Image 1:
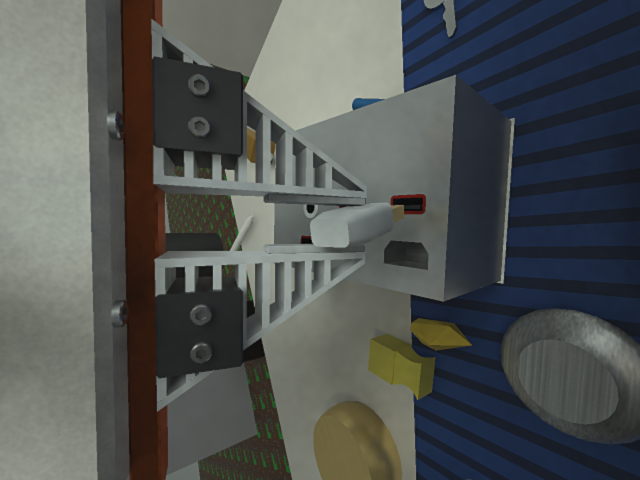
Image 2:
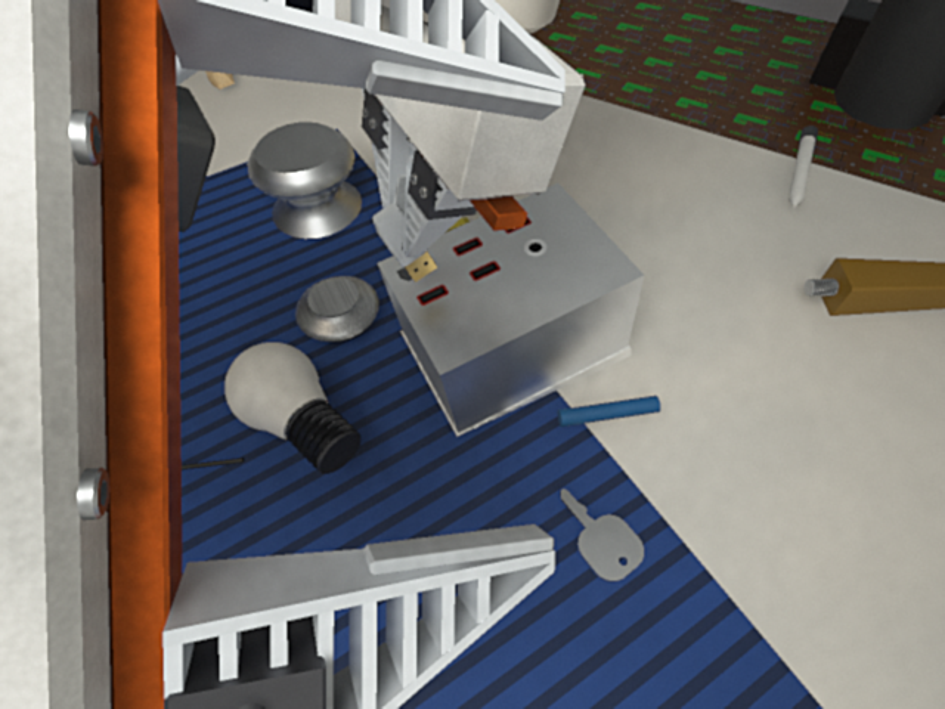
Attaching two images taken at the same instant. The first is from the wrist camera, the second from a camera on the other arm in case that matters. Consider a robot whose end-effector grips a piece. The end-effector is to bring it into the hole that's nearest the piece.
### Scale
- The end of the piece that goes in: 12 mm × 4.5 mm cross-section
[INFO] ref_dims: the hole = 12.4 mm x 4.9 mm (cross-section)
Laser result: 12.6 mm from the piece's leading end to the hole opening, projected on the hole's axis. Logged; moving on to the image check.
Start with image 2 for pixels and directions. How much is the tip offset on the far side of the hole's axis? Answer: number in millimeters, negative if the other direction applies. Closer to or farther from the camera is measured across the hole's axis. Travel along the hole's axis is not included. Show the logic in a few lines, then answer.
Image 2: tip at [424, 272], hole at [432, 295]
Image 1: tip at [387, 212], hole at [407, 204]
Let g be the gap along the axis, d the offset away from image 2's camera, and s the offset to the right in image 2
s ≈ -0.8 mm
In image 2 it looks 10.5 mm out along the axis: 0.64 g + 0.77 d = 10.5
In image 1 it looks 3.3 mm across the axis (down is positive): 0.99 d - 0.1 s = 3.3
Solving: g = 12.5 mm, d = 3.3 mm
Final answer: 3.3

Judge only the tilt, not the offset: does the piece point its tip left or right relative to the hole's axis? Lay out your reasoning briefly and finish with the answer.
Tip at [424, 272]
30 mm back along its center line: [392, 224]
If it were straight, that would be at [411, 224]
The difference has a component of 18.1 px left
At about 2.46 px/mm, that's 18.1 / 2.46 = 7.4 mm
Its tail end leans asin(7.4 / 30) = 14° that way, so its tip points right
Final answer: Right

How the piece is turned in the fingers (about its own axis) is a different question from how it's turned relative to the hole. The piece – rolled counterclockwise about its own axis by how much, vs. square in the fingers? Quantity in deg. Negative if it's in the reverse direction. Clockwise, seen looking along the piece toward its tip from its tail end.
1

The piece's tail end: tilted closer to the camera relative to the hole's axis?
No

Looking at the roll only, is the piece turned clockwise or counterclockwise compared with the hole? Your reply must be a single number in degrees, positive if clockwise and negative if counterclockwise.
-1

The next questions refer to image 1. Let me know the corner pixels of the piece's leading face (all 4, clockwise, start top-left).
[370, 206], [403, 204], [404, 218], [371, 219]

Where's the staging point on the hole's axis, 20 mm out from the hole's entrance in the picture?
[373, 200]

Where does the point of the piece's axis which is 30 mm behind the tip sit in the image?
[341, 228]

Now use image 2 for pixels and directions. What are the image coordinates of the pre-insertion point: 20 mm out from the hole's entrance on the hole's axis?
[425, 266]

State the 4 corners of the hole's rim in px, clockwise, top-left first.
[418, 296], [442, 286], [446, 293], [422, 304]

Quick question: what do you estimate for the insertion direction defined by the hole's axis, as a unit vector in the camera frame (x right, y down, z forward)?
[0.11, 0.53, 0.84]

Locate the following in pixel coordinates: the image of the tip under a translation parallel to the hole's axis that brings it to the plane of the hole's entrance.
[429, 290]

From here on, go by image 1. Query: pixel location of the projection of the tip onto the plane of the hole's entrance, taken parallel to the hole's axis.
[407, 213]
